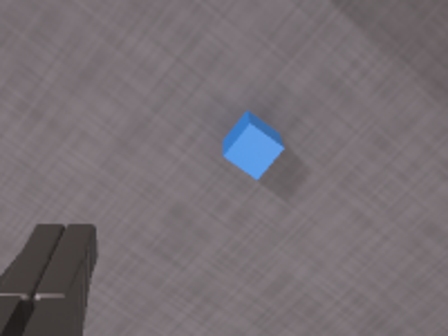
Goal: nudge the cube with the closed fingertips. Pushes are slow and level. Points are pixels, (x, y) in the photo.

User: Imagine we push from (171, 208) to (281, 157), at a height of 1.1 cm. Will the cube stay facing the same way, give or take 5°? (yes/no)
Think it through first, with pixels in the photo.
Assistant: In the photo, it goes mostly right.
The center of mass is at (252, 144).
The push's line passes below the center of mass.
Pushing right, below the center of mass, turns it counterclockwise.
Answer: no
